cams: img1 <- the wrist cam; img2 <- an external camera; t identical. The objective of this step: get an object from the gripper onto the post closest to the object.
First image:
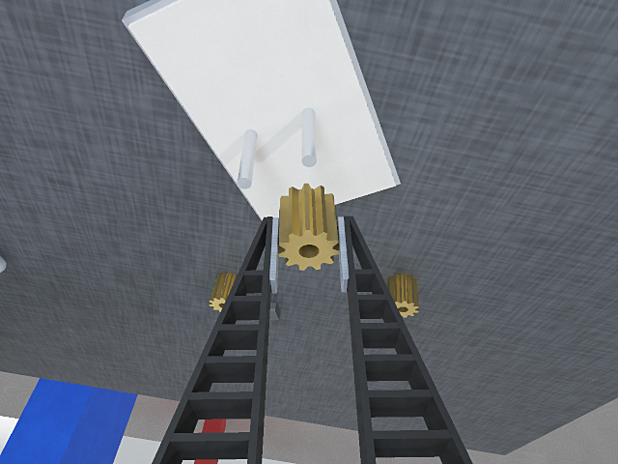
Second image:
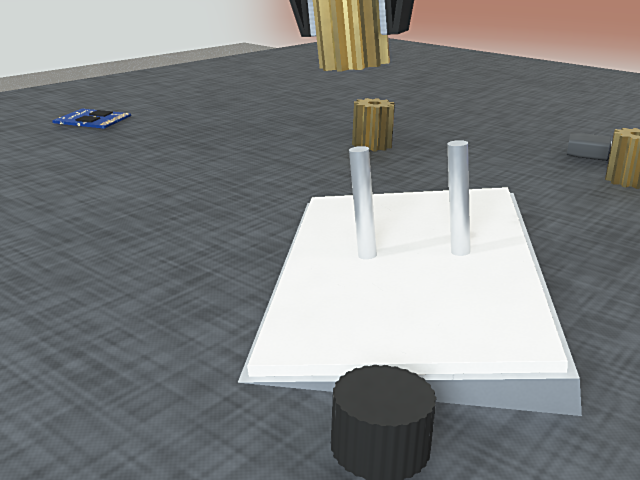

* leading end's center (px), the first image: (307, 204)
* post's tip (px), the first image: (309, 161)
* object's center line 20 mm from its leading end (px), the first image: (308, 244)
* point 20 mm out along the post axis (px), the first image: (309, 193)
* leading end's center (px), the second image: (355, 64)
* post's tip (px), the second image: (358, 149)
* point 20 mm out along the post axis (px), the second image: (353, 85)
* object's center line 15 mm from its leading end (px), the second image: (350, 13)
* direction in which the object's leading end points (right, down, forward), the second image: [0.11, 0.93, 0.36]
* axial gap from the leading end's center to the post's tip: 26.4 mm
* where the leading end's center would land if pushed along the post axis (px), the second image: (361, 149)
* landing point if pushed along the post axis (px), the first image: (306, 161)
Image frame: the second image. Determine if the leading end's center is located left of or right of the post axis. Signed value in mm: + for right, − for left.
0.8
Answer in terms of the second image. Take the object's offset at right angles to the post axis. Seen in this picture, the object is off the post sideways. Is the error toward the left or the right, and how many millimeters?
Toward the right, 0.8 mm
